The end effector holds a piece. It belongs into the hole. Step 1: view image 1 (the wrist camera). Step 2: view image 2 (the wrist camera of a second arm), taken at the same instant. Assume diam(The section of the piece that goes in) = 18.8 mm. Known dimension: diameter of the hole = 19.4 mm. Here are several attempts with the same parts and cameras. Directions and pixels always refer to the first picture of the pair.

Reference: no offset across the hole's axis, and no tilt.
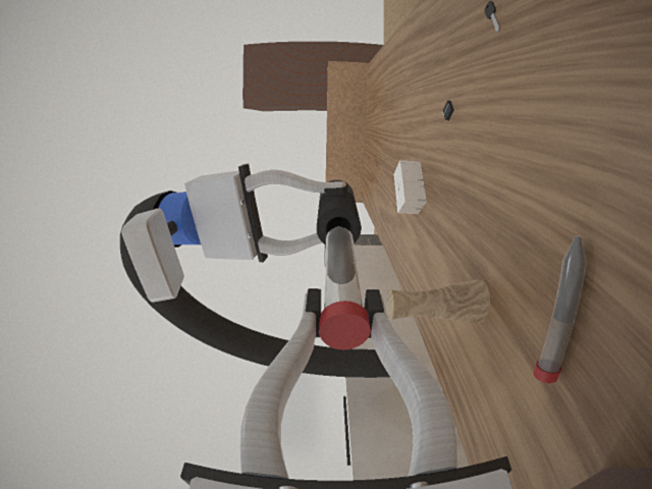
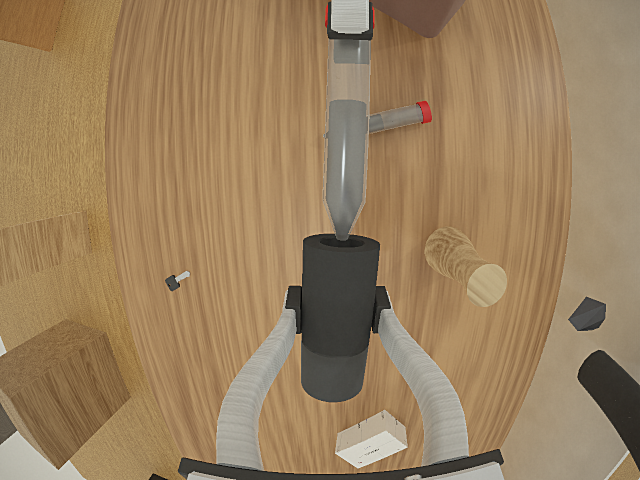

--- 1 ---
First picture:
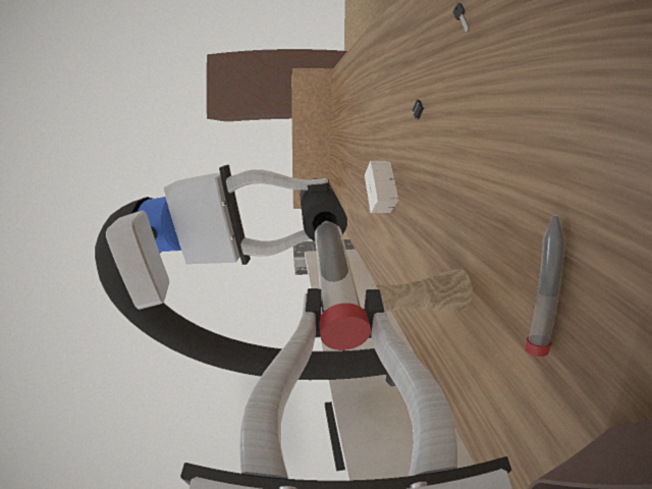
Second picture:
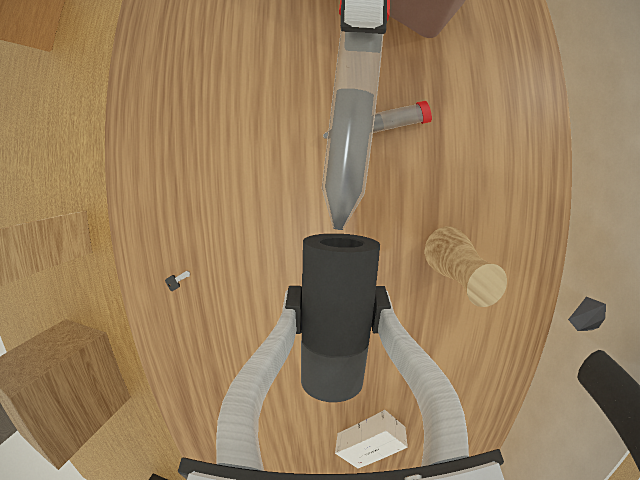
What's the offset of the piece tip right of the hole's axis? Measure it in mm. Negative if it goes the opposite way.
+0.7
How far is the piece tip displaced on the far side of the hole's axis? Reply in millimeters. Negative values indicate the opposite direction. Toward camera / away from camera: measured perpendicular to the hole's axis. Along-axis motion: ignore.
-1.8
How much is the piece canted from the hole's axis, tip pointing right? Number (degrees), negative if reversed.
+3.3
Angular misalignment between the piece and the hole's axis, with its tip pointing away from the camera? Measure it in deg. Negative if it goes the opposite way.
-4.1
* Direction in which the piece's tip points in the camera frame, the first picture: [-0.08, -0.51, 0.86]

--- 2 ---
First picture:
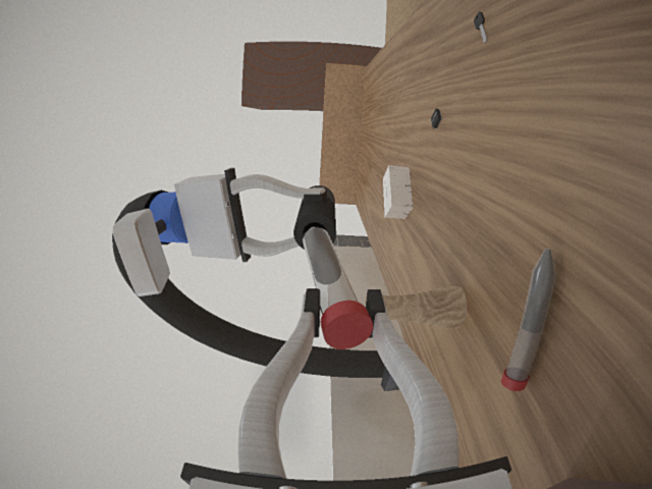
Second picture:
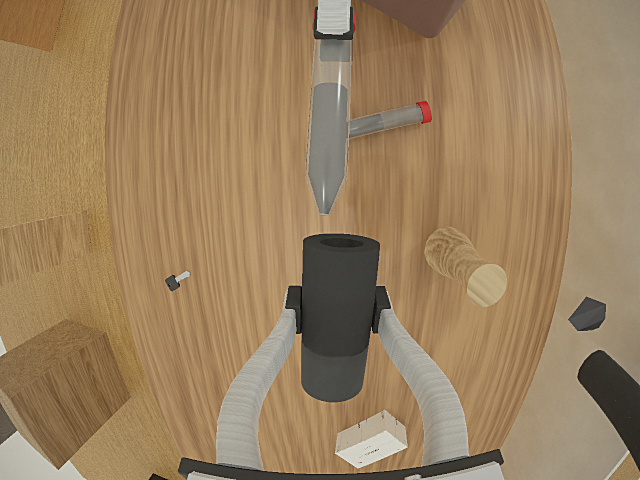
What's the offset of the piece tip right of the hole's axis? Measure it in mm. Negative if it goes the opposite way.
-1.8
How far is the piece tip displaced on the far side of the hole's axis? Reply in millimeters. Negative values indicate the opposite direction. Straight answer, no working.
-8.2
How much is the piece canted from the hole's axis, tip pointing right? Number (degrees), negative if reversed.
-11.2
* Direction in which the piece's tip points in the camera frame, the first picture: [-0.18, -0.45, 0.87]
